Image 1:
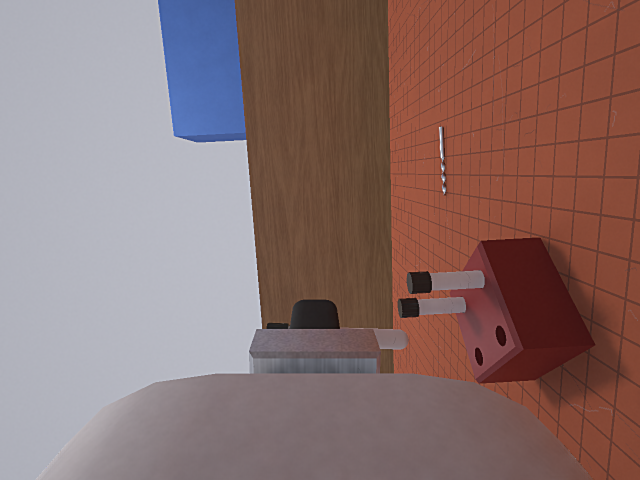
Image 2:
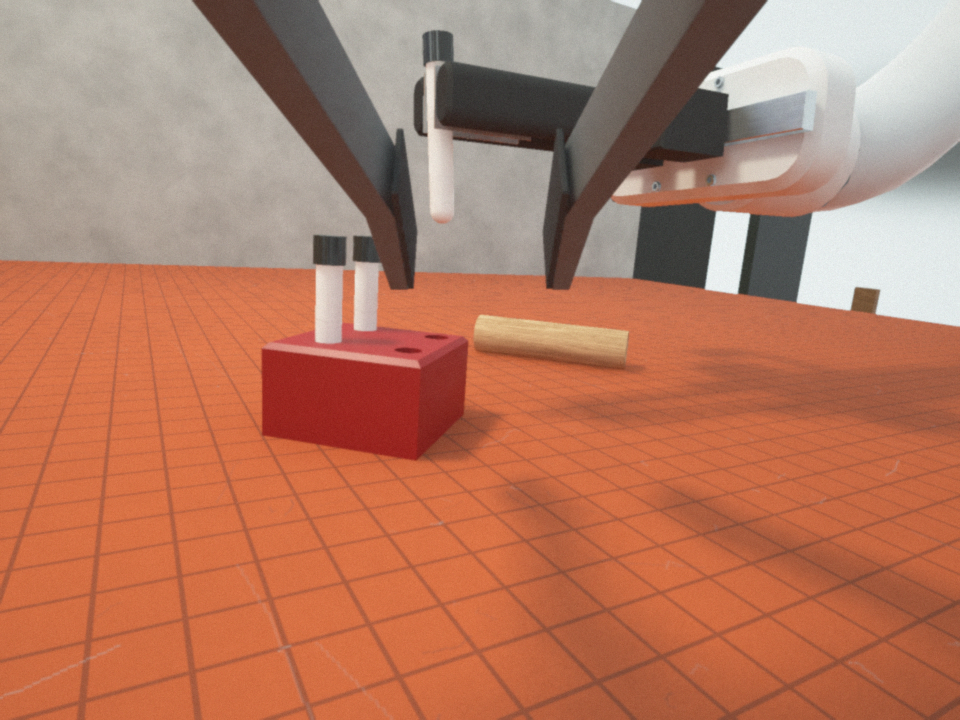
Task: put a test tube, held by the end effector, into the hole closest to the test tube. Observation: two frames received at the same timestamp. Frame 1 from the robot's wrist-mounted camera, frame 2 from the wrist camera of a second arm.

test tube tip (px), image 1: x=408, y=339
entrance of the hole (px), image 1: x=500, y=335
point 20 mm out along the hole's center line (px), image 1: x=458, y=338
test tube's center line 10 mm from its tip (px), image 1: x=386, y=338
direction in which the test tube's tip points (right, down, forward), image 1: [1.00, 0.03, -0.03]
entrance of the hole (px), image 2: x=436, y=337
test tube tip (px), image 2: x=442, y=223
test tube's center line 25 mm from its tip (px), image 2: x=440, y=155
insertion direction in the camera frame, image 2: [-0.07, 0.98, 0.21]
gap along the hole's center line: 43.9 mm
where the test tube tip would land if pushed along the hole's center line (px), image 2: x=436, y=336
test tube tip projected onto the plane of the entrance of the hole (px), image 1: x=501, y=334
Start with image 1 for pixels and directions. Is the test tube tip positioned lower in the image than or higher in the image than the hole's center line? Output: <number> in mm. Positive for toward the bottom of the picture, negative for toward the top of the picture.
-0.7
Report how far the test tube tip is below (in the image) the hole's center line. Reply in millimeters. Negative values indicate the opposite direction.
-0.7
